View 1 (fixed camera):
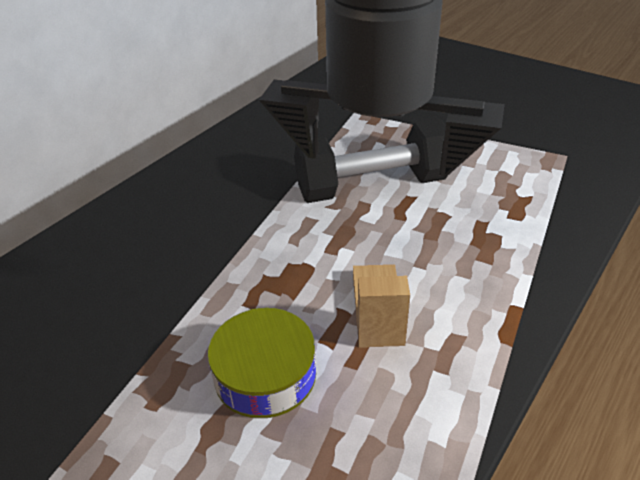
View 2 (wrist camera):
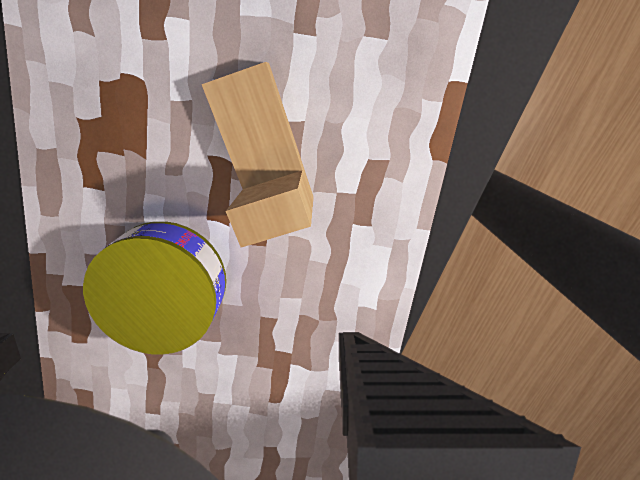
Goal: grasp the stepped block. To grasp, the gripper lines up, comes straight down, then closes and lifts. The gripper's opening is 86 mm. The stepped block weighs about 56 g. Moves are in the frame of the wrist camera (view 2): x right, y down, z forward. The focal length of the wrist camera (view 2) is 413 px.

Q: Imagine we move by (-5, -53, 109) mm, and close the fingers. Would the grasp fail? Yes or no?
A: Yes
